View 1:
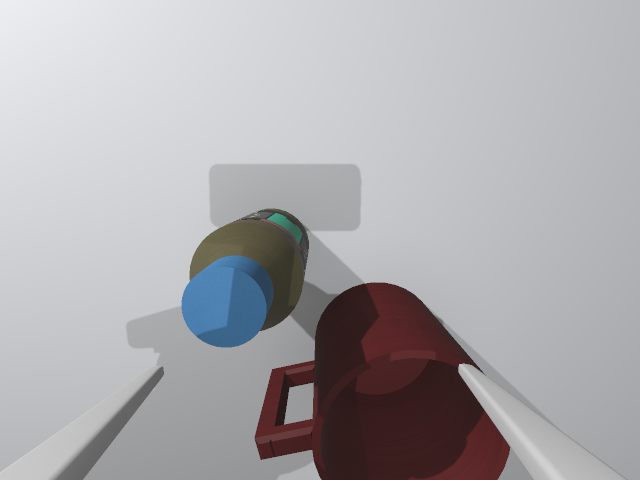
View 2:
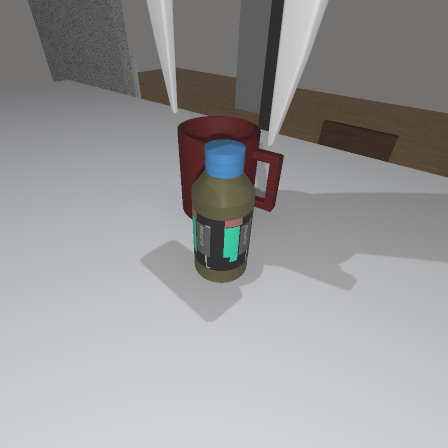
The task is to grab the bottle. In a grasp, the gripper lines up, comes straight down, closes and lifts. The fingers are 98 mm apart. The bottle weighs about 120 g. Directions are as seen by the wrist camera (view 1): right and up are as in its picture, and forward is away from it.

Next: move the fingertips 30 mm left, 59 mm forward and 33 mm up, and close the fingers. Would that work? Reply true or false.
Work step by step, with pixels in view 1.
Open fingertips: (157, 259) and (350, 258)
Their height above the table: 51 mm
Way in: clear.
The fingers overlap it by 61 mm from their tips.
Width at the pads: 48 mm
Once gripped, the pads press on it head-on.
Weight: about 120 g
Center of mass: (259, 262), 3 mm horizontally from the middle of where it's gripped
The pads can hold that.
Answer: true

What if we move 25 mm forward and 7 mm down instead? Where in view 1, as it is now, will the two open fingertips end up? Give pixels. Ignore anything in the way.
(192, 363) and (432, 361)

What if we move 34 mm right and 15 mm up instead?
(264, 325) and (559, 323)
